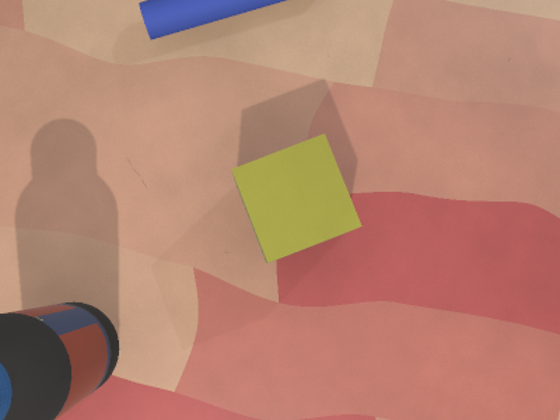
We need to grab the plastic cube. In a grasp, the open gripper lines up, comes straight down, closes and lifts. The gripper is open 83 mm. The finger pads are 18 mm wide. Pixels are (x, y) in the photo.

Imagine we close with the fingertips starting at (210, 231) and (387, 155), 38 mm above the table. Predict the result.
It's held firmly, and lifts cleanly.
